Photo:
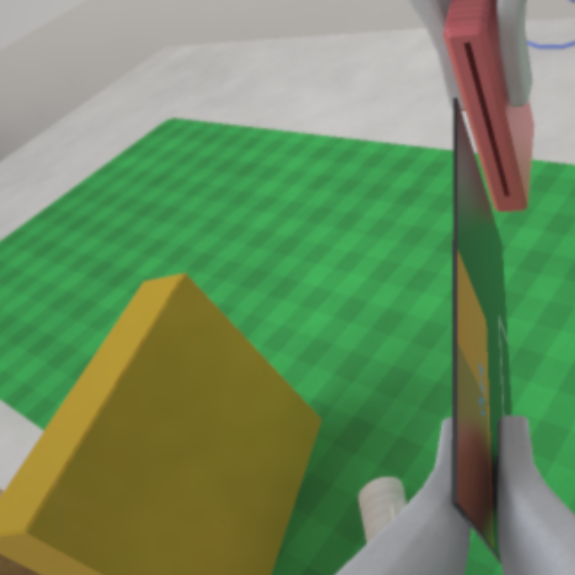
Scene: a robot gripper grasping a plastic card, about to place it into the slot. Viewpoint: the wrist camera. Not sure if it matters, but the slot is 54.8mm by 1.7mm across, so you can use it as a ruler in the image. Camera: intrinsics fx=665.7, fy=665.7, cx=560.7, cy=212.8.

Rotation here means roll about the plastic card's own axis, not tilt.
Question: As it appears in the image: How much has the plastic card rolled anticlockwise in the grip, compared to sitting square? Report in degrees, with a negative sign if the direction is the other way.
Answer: +12

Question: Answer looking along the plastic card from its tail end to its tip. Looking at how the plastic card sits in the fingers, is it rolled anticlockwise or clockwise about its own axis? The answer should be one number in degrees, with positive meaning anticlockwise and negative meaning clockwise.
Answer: +12

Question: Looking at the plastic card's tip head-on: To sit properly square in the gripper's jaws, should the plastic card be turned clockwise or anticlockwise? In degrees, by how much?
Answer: Anticlockwise, 12°

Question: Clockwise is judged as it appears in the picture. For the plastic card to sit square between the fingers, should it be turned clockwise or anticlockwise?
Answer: Clockwise
